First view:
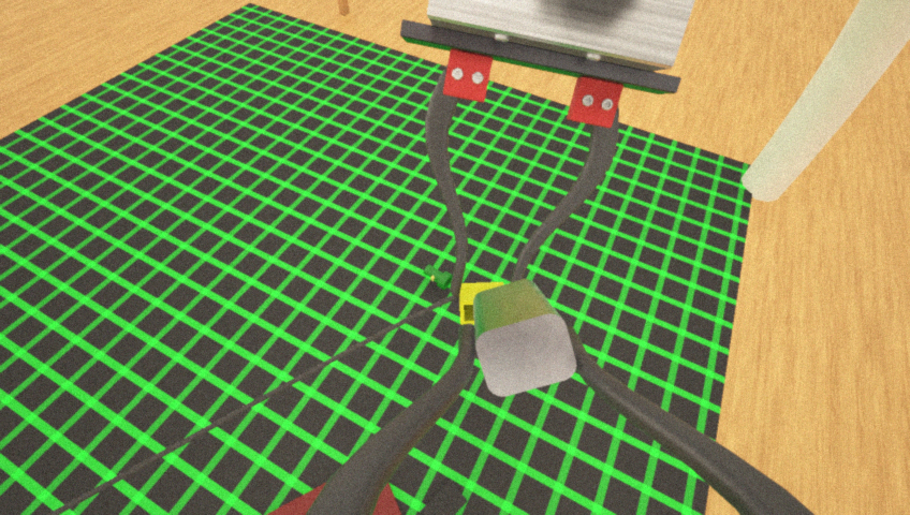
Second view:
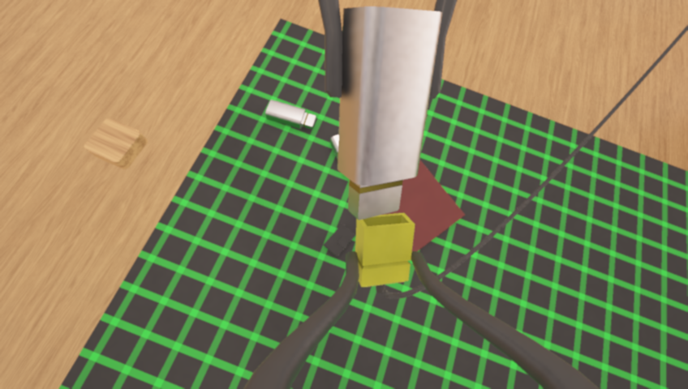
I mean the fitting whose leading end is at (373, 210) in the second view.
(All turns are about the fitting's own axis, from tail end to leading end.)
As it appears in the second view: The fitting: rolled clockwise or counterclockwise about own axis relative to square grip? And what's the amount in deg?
18 deg counterclockwise
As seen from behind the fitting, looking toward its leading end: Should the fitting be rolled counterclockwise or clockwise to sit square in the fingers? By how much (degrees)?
18 deg clockwise
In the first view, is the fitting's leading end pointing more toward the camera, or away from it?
Away
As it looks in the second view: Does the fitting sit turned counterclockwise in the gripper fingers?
Yes
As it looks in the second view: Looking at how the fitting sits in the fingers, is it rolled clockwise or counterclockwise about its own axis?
Counterclockwise
